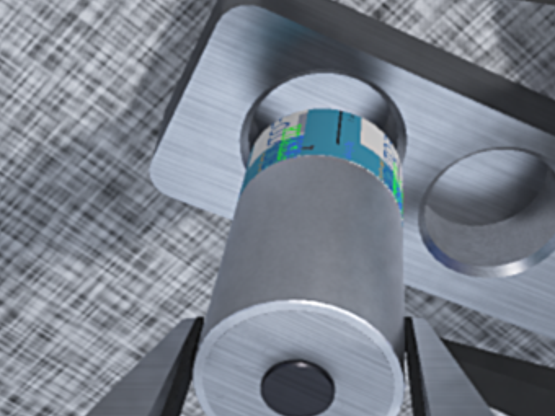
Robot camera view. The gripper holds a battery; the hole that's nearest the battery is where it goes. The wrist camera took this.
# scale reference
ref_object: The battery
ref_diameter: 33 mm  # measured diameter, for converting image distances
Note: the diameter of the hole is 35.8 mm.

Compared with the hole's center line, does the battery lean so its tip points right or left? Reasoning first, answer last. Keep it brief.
Tip at (324,175)
50 mm back along its center line: (304,337)
If it were straight, that would be at (333,339)
The difference has a component of 29.4 px left
At about 6.07 px/mm, that's 29.4 / 6.07 = 4.8 mm
Its back end leans asin(4.8 / 50) = 6° that way, so its tip points right
=> Right

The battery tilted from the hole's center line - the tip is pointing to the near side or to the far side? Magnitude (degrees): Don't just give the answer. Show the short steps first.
Tip at (324,175)
50 mm back along its center line: (304,337)
If it were straight, that would be at (333,339)
The difference has a component of 3.5 px to the near side
At about 4.62 px/mm, that's 3.5 / 4.62 = 0.8 mm
Its back end leans asin(0.8 / 50) = 1° that way, so its tip points to the far side
=> Far side, 1 deg

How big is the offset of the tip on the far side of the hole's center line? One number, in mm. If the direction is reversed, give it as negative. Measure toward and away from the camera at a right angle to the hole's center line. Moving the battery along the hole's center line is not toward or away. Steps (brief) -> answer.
Tip at (324,175), hole at (323,144)
Gap along the axis ≈ 21.6 mm
Pushed straight in, it lands at (321,125)
Its miss has a component of 19.1 px to the near side
Scale that way ≈ 3.66 px/mm
Offset = 19.1 / 3.66 = 5.2 mm
=> -5.2

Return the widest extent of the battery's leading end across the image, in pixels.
154 px

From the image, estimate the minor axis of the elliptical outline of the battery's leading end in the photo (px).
130 px

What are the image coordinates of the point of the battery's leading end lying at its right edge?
(401,174)

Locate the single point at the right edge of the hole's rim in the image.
(398,140)

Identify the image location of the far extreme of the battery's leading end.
(328,238)

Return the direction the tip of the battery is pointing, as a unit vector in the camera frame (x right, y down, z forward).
[0.04, -0.45, 0.89]

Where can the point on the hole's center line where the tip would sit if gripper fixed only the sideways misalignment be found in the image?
(326,195)

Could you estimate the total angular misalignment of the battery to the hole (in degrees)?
6 deg
